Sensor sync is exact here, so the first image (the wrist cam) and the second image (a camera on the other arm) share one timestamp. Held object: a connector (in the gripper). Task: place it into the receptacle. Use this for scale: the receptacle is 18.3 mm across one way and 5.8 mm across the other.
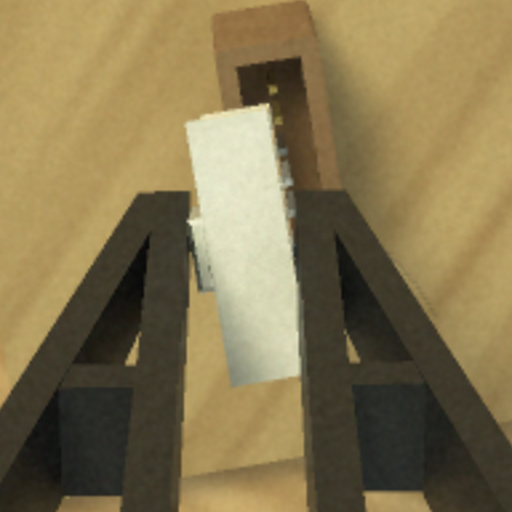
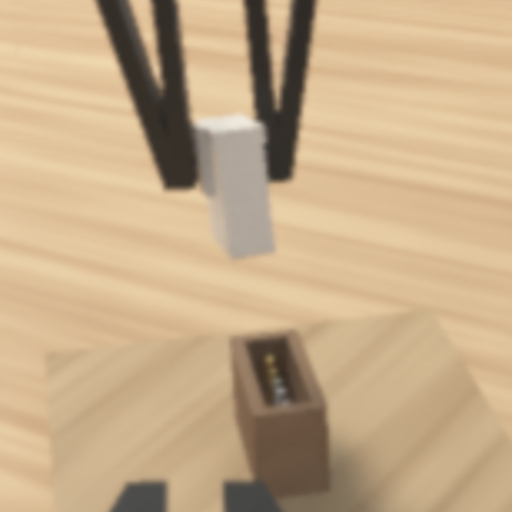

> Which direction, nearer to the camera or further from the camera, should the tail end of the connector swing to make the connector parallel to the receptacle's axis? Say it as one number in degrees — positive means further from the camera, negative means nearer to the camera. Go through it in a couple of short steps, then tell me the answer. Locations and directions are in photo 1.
Leading end at x=255, y=218
10 mm back along its center line: x=251, y=237
If it were straight, that would be at x=260, y=267
The difference has a component of 30.3 px nearer to the camera
At about 12.29 px/mm, that's 30.3 / 12.29 = 2.5 mm
Its tail end leans asin(2.5 / 10) = 14° that way, so its leading end points further from the camera
Answer: 14

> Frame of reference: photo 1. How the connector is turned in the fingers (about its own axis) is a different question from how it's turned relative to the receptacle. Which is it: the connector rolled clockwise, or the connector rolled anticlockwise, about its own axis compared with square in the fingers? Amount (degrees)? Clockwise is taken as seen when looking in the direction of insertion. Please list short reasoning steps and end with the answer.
Across its leading end, its midline runs from x=221, y=224 to x=288, y=212
Square in the fingers, that would run from x=220, y=218 to x=289, y=218
So it's rolled about 10° anticlockwise
Answer: 10° anticlockwise

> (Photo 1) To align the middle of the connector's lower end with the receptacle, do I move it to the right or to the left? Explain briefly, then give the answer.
Leading end at x=255, y=218, receptacle at x=283, y=157
Gap along the axis ≈ 17.0 mm
Pushed straight in, it lands at x=246, y=147
Its miss has a component of 35.6 px to the left
Scale that way ≈ 11.19 px/mm
Offset = 35.6 / 11.19 = 3.2 mm
Answer: right

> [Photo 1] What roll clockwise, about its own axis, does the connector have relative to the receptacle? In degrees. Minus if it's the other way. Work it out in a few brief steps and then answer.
Across its leading end, its midline runs from x=221, y=224 to x=288, y=212
Matched to the receptacle, that would run from x=221, y=223 to x=288, y=213
So it's rolled about 1° anticlockwise
Answer: -1

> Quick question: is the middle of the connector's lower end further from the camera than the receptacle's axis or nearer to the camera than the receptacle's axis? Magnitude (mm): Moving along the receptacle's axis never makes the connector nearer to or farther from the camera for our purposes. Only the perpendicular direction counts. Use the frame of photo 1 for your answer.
1.5 mm nearer

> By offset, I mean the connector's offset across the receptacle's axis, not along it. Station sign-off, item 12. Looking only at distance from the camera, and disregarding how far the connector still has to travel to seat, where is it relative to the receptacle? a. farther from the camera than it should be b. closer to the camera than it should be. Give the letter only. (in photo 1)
b
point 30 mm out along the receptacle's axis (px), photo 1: x=307, y=295
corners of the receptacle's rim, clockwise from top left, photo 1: x=235, y=66, x=301, y=56, x=330, y=246, x=267, y=256
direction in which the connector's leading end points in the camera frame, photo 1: [0.00, 0.02, 1.00]
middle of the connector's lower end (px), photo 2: x=243, y=246
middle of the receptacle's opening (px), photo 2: x=276, y=370
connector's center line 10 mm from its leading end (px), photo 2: x=232, y=167
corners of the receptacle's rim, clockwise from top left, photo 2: x=243, y=341, x=286, y=336, x=312, y=401, x=265, y=407
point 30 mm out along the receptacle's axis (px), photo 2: x=264, y=149
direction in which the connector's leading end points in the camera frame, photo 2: [0.12, 0.98, 0.17]
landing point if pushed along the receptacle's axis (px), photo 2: x=250, y=367
